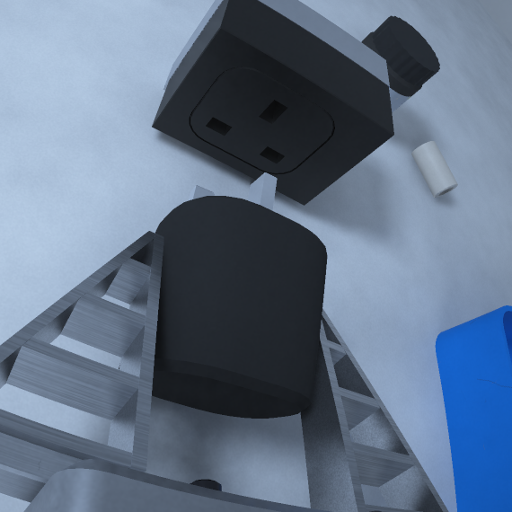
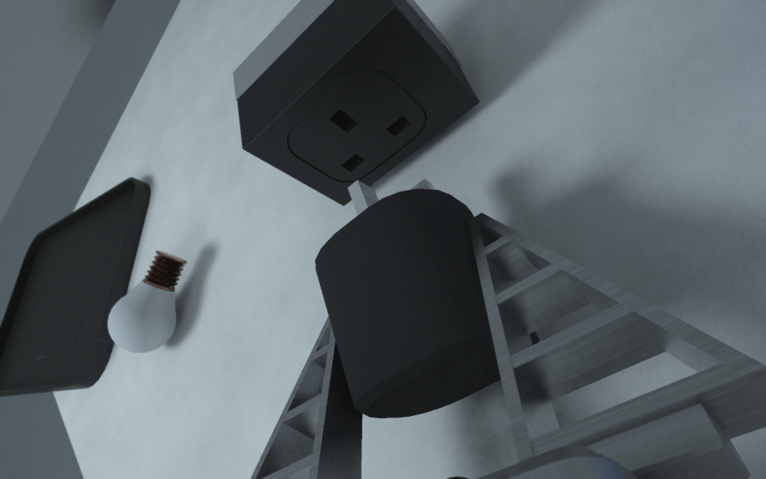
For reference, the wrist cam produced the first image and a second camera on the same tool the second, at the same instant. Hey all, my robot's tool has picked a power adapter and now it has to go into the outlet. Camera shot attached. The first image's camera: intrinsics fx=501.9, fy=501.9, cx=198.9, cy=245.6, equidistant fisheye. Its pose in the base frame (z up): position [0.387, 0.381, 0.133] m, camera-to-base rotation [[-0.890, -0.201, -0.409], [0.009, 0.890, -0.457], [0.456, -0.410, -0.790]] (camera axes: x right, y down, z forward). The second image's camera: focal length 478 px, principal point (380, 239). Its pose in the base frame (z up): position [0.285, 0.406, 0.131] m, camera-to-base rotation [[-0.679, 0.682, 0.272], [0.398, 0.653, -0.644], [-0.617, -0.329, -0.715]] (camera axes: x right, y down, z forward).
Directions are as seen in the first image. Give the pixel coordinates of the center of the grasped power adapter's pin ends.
(250, 191)
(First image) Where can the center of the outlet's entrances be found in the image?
(260, 125)
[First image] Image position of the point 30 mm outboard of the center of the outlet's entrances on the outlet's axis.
(249, 193)
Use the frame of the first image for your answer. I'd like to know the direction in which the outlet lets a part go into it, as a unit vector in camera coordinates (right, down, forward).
[0.19, -0.82, 0.54]
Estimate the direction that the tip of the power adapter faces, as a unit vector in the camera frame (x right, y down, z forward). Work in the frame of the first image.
[0.20, -0.86, 0.47]
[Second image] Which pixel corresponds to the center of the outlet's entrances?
(358, 132)
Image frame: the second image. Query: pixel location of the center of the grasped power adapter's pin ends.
(375, 196)
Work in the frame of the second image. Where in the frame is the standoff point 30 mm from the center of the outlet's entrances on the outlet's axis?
(378, 195)
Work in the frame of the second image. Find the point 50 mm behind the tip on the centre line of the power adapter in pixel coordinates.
(434, 342)
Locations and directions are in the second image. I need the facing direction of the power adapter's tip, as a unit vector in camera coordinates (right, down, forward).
[-0.30, -0.79, 0.53]
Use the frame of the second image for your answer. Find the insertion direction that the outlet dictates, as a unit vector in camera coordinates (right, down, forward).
[-0.24, -0.79, 0.57]
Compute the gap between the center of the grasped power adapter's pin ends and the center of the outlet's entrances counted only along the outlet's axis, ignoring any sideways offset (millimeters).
30.3 mm
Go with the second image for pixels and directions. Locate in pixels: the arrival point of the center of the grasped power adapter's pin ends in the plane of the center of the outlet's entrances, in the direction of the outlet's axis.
(355, 131)
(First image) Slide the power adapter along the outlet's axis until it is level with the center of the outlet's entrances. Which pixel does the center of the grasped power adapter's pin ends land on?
(261, 123)
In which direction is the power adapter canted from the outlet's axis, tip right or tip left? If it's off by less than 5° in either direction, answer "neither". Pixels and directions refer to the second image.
neither
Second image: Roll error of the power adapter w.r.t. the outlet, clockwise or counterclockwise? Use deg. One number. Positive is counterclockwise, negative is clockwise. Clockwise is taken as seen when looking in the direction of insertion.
+0.4
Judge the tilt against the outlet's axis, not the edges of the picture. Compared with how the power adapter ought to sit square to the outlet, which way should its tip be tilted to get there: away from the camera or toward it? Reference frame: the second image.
Away from the camera
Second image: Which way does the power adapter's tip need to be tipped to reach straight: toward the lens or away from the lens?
Away from the lens, by 2.9°.
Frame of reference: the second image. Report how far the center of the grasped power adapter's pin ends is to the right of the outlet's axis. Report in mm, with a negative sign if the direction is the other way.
-0.8
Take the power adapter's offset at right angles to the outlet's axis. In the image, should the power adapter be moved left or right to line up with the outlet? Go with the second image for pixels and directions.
Right
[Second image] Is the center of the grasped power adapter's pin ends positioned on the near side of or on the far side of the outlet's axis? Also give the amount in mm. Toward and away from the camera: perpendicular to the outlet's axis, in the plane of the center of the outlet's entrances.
Near side, 0.7 mm
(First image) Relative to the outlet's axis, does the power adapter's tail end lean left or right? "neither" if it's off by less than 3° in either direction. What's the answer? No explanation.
neither
